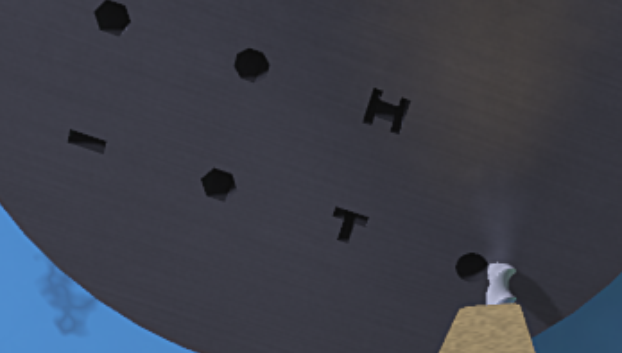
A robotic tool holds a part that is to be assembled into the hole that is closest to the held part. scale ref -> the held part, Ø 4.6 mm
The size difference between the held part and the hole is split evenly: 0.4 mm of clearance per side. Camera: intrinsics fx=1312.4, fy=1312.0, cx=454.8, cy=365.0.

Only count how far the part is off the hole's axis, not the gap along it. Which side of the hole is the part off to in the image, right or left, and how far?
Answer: Right, 4.8 mm
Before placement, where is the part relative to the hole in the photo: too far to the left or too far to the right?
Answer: It's too far to the right.
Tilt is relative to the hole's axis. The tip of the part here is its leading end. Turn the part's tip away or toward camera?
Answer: toward
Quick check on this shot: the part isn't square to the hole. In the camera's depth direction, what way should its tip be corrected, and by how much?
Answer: Toward the camera, 6°
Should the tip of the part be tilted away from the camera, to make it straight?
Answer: No
